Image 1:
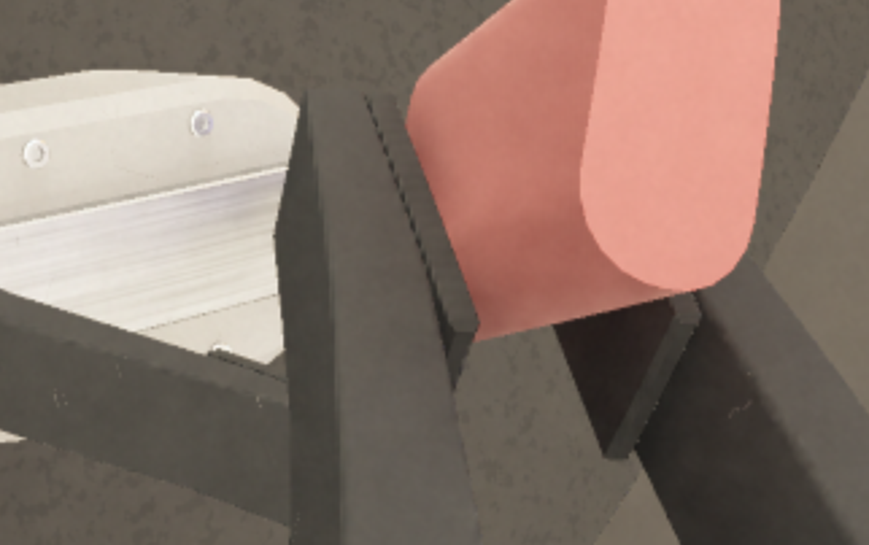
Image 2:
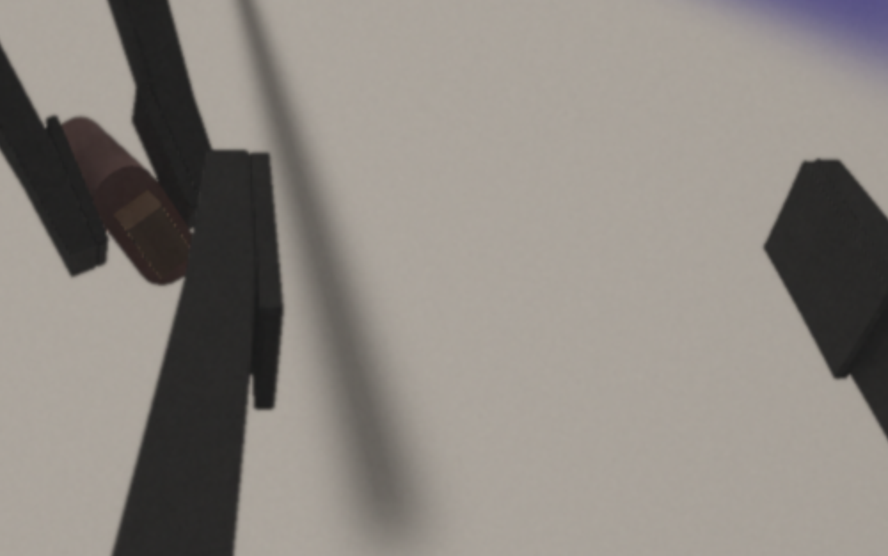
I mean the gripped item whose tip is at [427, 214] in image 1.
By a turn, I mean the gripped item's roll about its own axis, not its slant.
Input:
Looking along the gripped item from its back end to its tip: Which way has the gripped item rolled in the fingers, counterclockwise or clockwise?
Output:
Clockwise
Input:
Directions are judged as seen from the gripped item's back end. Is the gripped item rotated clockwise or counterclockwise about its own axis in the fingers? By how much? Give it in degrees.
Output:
16.4 deg clockwise
